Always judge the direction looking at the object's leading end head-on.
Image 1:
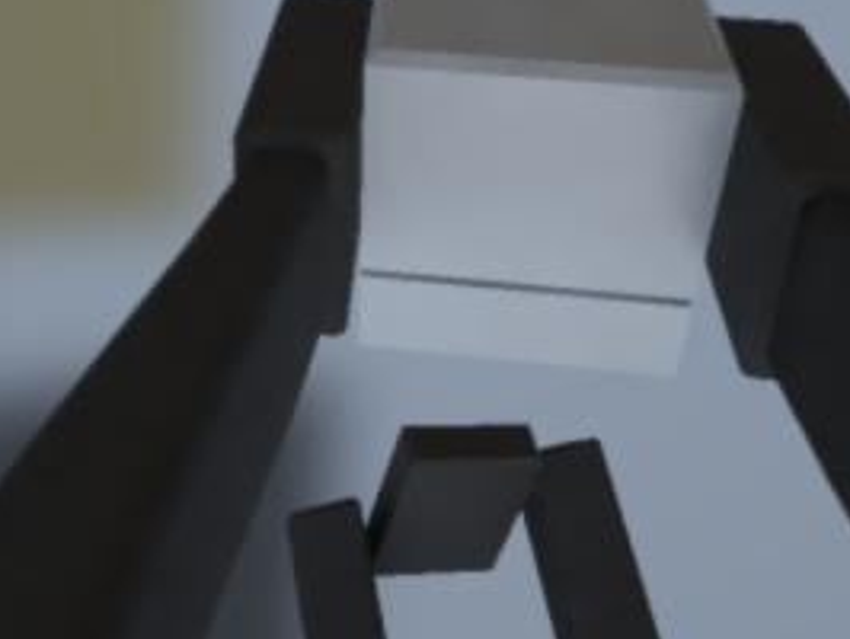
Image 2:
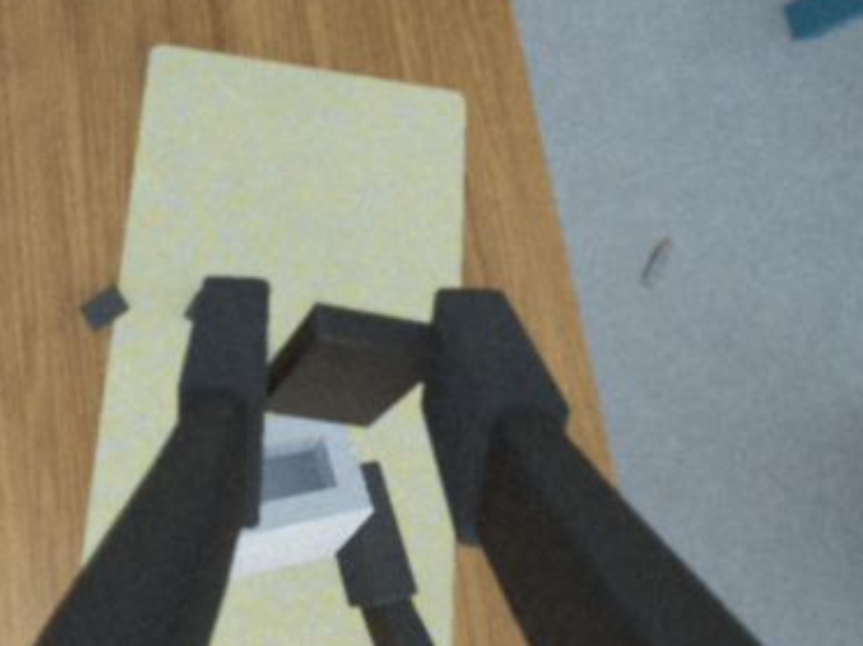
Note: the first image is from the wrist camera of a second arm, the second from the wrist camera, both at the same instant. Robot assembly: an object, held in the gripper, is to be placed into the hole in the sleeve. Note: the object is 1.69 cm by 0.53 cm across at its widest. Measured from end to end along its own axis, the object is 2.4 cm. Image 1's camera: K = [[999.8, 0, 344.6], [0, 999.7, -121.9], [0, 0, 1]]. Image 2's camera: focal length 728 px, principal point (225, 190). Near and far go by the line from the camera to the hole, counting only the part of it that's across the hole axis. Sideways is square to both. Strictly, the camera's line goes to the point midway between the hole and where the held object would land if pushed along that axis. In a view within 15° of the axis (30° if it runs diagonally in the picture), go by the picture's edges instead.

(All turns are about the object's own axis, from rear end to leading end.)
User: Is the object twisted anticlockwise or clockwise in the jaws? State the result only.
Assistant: clockwise
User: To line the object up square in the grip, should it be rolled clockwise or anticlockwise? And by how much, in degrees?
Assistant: 2 degrees anticlockwise
